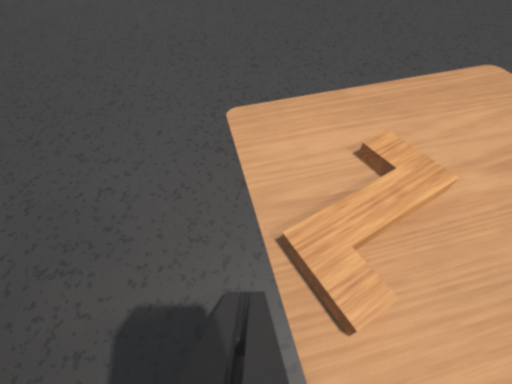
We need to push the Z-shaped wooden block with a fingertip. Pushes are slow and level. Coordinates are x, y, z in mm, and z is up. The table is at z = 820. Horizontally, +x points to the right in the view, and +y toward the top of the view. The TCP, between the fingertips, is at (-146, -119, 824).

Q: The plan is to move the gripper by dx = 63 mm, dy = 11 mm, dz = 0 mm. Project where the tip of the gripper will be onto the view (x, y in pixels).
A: (370, 274)

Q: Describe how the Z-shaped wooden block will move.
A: It slides, and turns counterclockwise by about 15° (seen from above).
